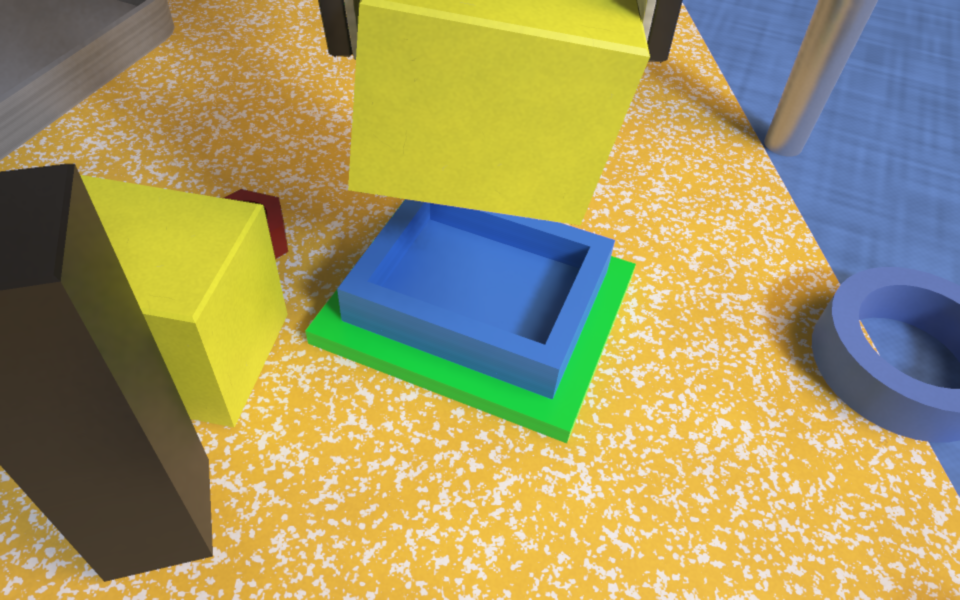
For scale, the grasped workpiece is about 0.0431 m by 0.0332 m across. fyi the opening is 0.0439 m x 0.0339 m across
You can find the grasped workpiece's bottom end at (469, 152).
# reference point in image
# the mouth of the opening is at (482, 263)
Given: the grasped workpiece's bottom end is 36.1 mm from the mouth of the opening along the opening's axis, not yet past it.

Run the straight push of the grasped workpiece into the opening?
Not yet. Swing the grasped workpiece's top 8° left, pivoting on its bottom. Twist it 22° clockwise, as seen from its top. Shift the grasped workpiece 4.5 mm right and 4.9 mm to the far side. Then push it straight in.
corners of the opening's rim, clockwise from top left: (429, 194), (590, 246), (545, 345), (367, 281)
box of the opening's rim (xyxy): [367, 194, 590, 345]
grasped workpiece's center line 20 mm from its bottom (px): (488, 65)
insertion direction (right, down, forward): [-0.05, 0.66, 0.75]
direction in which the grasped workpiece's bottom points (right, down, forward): [-0.18, 0.62, 0.77]
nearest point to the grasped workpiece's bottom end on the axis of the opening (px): (492, 139)
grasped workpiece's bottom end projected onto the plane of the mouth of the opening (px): (462, 277)
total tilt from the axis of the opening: 8°
